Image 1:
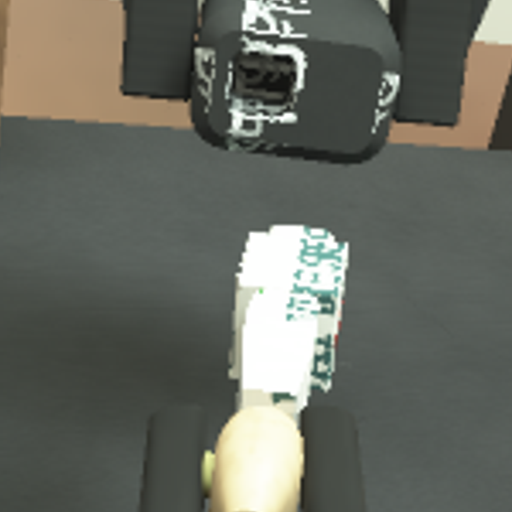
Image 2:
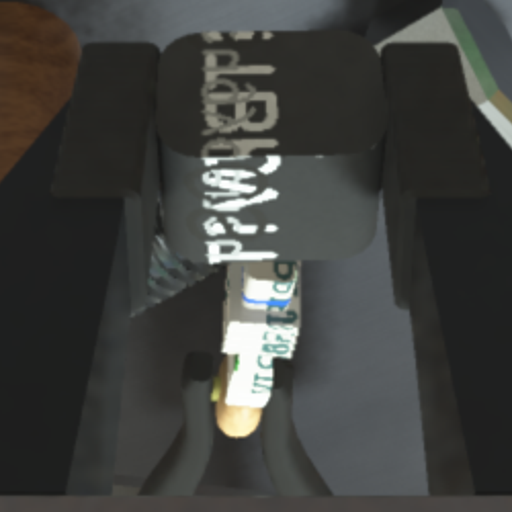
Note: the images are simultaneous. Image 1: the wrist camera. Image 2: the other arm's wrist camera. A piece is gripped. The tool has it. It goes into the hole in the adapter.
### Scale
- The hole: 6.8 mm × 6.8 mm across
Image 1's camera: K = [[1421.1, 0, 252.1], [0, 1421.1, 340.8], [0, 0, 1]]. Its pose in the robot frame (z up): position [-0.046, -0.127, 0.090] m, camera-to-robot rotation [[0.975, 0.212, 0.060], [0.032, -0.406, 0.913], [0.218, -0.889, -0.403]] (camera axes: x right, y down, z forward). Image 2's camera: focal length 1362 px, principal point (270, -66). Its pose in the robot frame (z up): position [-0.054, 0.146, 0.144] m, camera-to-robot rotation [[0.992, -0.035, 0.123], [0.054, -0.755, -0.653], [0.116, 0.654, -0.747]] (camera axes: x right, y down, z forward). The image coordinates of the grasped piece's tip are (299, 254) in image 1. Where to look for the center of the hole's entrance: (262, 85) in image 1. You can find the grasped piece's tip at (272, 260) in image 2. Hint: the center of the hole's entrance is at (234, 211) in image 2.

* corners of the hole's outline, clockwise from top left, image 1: (235, 51), (297, 59), (288, 119), (227, 111)
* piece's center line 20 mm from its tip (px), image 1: (279, 358)
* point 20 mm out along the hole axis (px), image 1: (265, 143)
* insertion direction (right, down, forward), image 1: [-0.01, -0.44, 0.90]
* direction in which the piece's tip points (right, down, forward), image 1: [0.11, -0.50, 0.86]
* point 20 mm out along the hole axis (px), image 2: (236, 311)
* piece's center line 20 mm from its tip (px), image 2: (254, 333)
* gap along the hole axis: 23.7 mm
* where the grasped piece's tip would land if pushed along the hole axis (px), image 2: (274, 141)
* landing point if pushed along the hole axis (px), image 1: (291, 173)
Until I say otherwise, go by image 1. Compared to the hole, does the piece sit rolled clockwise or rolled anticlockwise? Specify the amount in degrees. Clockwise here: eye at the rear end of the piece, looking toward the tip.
3° anticlockwise
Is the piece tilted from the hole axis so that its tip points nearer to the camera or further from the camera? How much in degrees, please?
3° nearer
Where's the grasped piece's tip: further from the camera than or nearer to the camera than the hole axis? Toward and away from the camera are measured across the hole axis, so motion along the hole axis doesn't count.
further
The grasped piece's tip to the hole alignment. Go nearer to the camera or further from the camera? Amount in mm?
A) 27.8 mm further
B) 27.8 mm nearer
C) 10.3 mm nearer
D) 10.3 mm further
C
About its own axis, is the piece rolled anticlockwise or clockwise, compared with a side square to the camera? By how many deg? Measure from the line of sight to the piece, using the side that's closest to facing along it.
4° anticlockwise
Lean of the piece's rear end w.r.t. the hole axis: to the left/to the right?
left
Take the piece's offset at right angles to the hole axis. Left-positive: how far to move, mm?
2.4 mm
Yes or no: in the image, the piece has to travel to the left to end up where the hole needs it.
Yes
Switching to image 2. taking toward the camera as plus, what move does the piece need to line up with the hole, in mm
+9.6 mm
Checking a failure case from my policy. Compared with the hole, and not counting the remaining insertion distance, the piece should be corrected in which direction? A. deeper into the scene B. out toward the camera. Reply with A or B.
B
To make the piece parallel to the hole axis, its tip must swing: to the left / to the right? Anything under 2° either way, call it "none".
left
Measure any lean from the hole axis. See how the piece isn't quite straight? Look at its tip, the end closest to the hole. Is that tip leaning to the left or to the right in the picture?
Right
